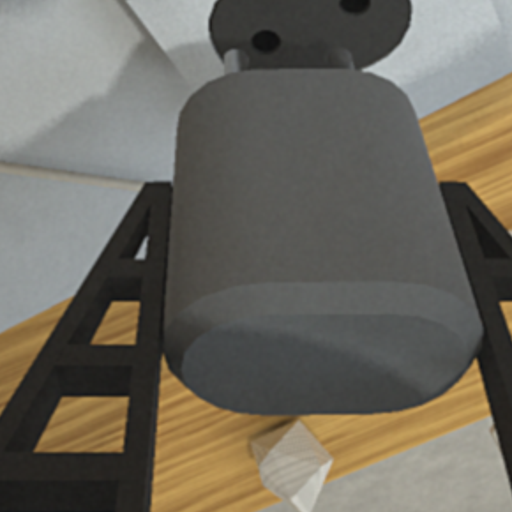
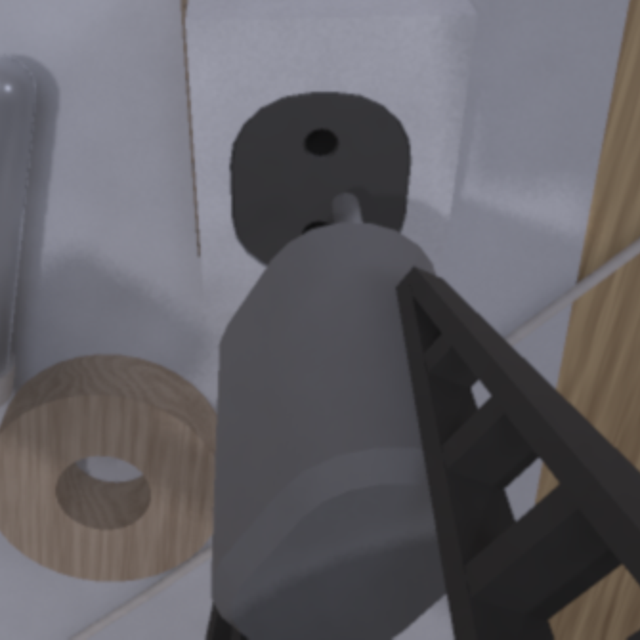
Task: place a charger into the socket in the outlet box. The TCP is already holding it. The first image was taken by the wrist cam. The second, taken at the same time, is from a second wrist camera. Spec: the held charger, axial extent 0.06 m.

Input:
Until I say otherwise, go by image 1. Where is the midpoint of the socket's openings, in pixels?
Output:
[309, 23]

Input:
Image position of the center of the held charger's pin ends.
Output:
[287, 56]

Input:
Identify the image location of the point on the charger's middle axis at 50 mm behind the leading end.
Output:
[315, 293]

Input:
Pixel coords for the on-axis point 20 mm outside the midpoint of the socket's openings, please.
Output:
[320, 91]

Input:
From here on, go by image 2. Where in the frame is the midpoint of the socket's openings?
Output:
[319, 190]

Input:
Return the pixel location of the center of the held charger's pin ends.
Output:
[315, 243]

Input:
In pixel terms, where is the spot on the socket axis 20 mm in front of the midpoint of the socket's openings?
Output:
[328, 263]

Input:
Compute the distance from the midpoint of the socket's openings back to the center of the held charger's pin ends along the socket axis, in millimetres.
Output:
9 mm

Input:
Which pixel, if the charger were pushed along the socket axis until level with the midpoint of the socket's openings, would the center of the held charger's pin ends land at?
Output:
[312, 213]

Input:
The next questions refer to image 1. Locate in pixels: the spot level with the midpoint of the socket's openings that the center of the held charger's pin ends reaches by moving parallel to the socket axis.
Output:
[284, 28]

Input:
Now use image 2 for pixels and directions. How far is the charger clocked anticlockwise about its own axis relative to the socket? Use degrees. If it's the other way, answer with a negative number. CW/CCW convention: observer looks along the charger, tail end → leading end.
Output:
-29

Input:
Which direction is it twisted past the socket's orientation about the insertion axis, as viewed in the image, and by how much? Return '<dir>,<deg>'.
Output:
clockwise,29

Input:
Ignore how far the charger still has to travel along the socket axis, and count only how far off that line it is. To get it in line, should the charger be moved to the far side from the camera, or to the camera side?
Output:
To the camera side, 5 mm.

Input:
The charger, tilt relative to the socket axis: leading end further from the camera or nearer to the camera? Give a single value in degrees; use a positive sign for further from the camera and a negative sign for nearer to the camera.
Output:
0

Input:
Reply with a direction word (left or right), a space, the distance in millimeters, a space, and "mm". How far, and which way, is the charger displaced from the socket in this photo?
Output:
left 2 mm

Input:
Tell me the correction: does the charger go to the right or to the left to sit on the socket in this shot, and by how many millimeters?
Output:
To the right, 2 millimeters

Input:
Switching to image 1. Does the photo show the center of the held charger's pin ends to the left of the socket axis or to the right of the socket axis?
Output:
left
